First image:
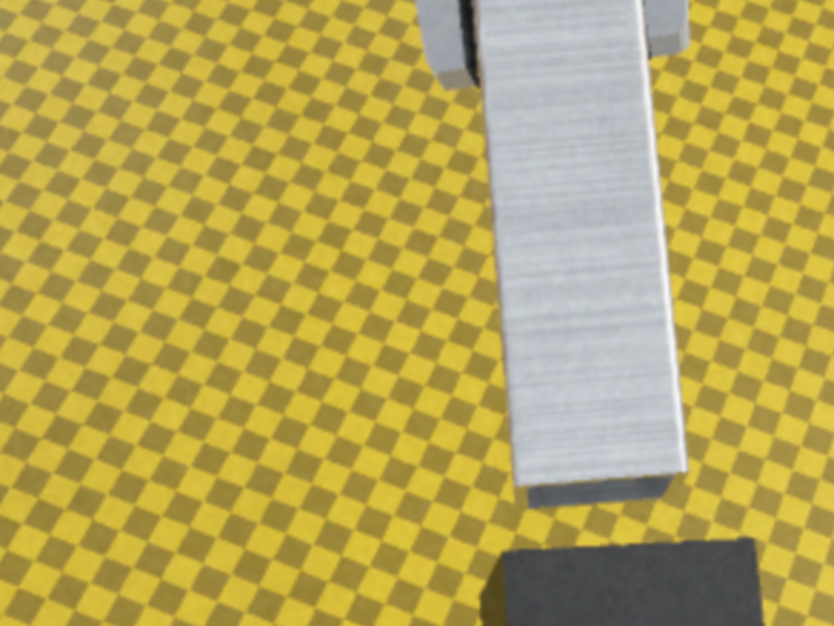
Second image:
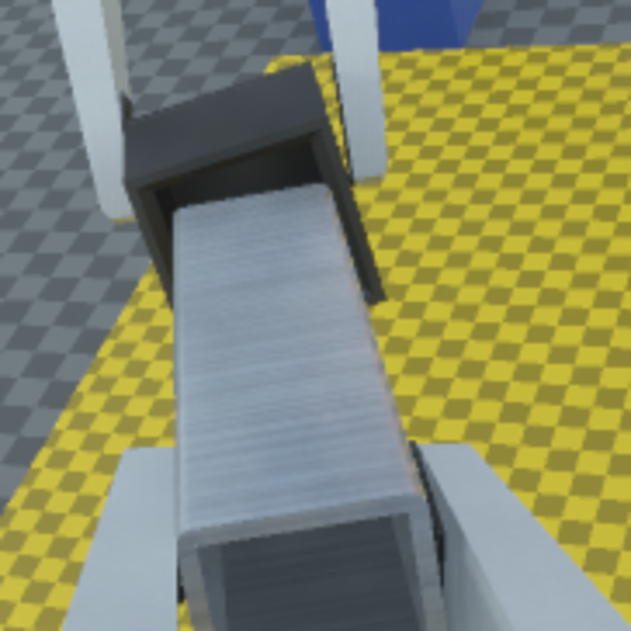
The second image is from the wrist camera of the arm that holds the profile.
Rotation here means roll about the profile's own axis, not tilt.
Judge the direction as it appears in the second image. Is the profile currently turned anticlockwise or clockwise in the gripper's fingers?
Anticlockwise
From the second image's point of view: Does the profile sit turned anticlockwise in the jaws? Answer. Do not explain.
Yes
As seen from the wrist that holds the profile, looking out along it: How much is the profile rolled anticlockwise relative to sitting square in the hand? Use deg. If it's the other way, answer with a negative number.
10
